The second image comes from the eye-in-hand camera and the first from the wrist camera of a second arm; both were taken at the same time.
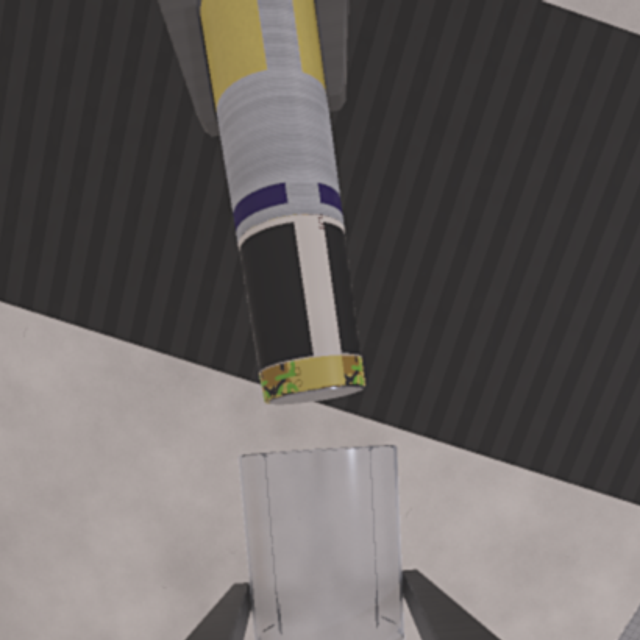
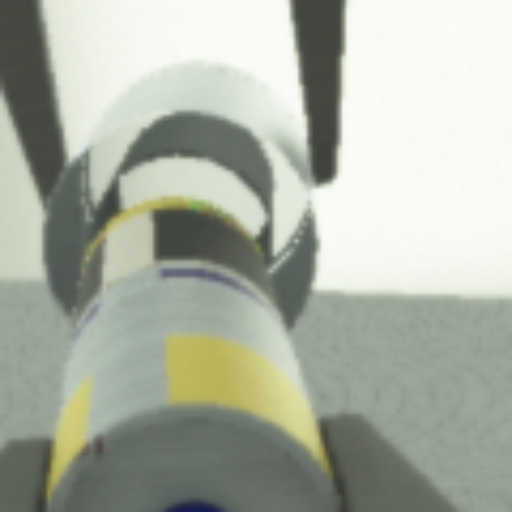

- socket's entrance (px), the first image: [317, 450]
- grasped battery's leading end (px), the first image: [314, 396]
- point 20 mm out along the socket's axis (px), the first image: [310, 348]
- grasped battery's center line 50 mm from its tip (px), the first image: [275, 128]
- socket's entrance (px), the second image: [179, 250]
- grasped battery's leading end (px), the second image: [174, 289]
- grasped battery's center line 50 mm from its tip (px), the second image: [186, 447]
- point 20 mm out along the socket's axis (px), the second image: [167, 295]
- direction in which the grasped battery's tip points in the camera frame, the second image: [-0.04, -0.31, 0.95]
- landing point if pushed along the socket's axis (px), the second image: [180, 265]
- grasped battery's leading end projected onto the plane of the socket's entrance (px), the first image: [318, 450]

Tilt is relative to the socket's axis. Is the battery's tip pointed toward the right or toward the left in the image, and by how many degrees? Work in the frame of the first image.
Toward the right, 4.9°

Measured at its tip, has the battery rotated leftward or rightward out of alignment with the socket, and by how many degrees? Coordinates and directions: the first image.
Rightward, 4.9°

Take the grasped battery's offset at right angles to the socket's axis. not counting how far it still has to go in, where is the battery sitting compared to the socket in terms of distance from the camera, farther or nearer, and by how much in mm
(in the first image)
farther, 2 mm

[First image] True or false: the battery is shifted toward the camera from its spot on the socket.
False

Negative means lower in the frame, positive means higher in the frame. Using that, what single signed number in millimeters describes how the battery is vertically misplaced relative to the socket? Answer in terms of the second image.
-2 mm

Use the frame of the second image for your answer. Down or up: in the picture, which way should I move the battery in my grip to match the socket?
up

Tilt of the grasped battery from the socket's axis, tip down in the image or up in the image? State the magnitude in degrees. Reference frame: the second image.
down, 0.4°

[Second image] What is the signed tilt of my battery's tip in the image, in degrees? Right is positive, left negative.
-4.9°
